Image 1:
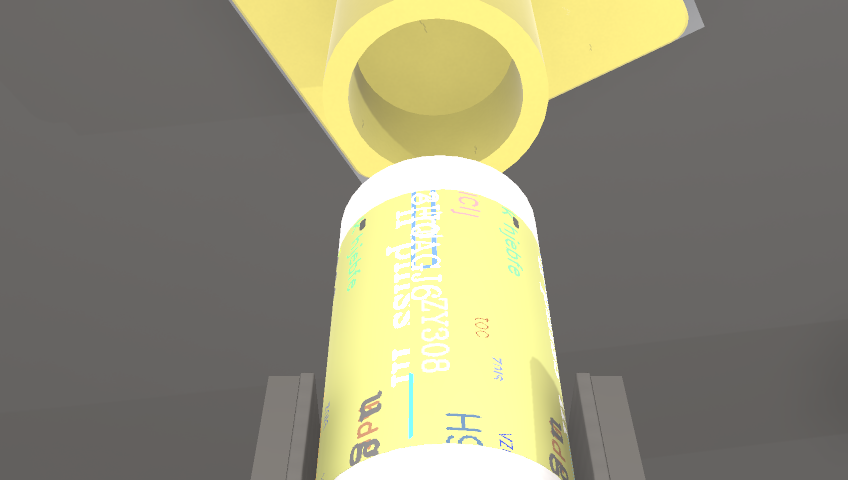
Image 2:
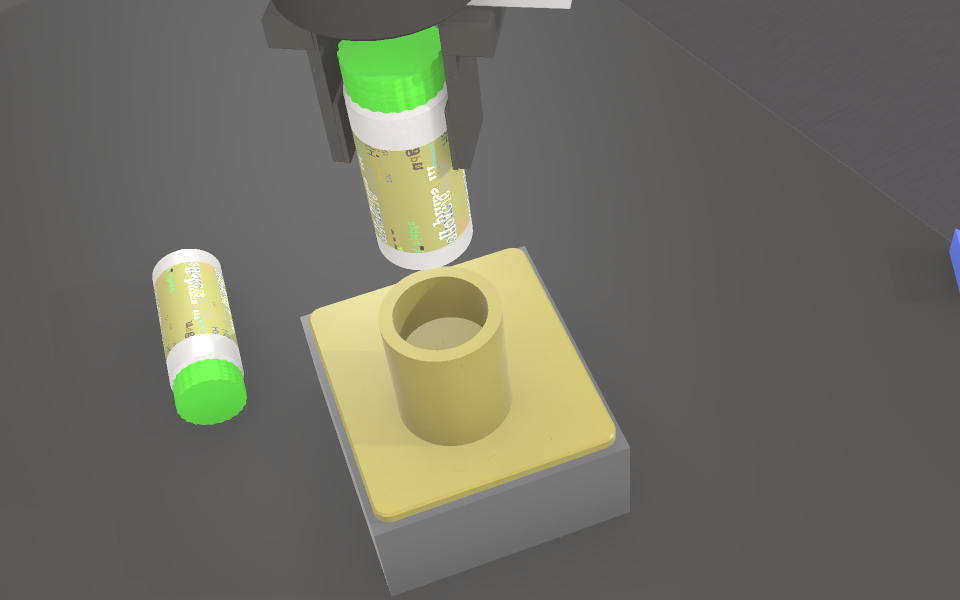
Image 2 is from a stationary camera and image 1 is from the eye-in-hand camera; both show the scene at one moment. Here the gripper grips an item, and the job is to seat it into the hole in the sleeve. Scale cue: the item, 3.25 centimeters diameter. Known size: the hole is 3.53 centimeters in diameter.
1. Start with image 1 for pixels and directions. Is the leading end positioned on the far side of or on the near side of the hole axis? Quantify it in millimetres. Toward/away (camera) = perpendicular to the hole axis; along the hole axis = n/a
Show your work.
Image 1: leading end at [437, 227], hole at [435, 99]
Image 2: leading end at [425, 237], hole at [440, 312]
Let g be the gap along the axis, d the offset away from image 1's camera, and s the offset to the right in image 1
s ≈ -0.1 mm
In image 1 it looks 21.3 mm out along the axis: 0.5 g + 0.87 d = 21.3
In image 2 it looks 26.0 mm out along the axis: 0.66 g - 0.72 d - 0.22 s = 26.0
Solving: g = 40.6 mm, d = 1.1 mm
Final answer: 1.1 mm to the far side

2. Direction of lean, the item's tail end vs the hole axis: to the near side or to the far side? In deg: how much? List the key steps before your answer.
If it were straight, the item would be seen about 37° from end-on
It's seen about 40° from end-on
Its tail end leans 40 - 37 = 3° to the far side, so its leading end points to the near side
Final answer: 3 degrees to the far side

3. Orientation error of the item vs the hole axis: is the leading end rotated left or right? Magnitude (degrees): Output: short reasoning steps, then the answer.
Leading end at [437, 227]
30 mm back along its center line: [441, 360]
If it were straight, that would be at [440, 355]
The difference has a component of 0.5 px right
At about 6.97 px/mm, that's 0.5 / 6.97 = 0.1 mm
Its tail end leans asin(0.1 / 30) = 0° that way
Final answer: 0 degrees

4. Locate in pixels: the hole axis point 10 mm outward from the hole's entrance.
[436, 125]

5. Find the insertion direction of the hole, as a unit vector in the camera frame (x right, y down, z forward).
[0.00, -0.62, 0.79]

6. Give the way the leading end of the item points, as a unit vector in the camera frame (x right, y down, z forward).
[0.00, -0.65, 0.76]

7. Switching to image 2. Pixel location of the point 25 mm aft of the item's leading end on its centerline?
[416, 186]

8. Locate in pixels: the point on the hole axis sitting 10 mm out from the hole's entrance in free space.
[437, 294]

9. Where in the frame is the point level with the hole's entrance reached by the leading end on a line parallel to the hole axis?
[439, 314]

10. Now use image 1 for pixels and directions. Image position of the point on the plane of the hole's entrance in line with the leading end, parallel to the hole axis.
[435, 105]

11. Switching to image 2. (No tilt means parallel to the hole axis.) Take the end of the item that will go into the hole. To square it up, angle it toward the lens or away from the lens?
Toward the lens

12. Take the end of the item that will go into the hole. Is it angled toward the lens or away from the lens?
Away from the lens
